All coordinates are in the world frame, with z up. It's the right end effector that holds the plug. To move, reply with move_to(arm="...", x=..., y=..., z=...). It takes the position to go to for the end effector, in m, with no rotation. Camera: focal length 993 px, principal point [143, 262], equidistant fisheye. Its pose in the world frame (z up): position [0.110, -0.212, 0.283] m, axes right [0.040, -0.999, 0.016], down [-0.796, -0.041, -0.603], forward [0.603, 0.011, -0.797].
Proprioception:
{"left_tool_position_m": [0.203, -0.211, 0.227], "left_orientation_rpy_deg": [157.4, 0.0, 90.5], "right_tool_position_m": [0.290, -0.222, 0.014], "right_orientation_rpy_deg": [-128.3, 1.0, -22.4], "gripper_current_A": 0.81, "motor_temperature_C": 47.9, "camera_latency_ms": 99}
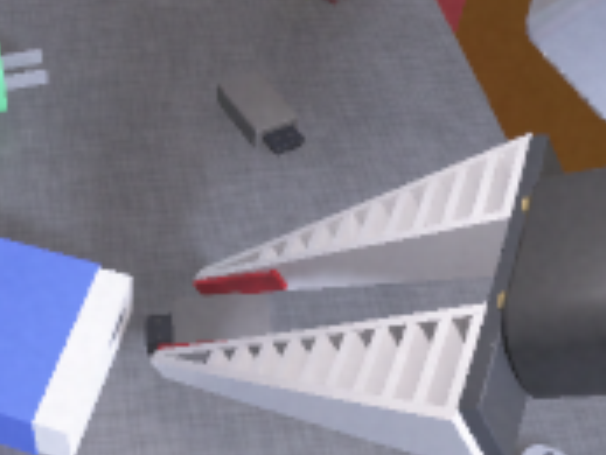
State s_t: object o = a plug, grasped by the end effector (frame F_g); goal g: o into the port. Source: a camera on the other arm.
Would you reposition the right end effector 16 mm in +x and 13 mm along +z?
move_to(arm="right", x=0.306, y=-0.222, z=0.027)
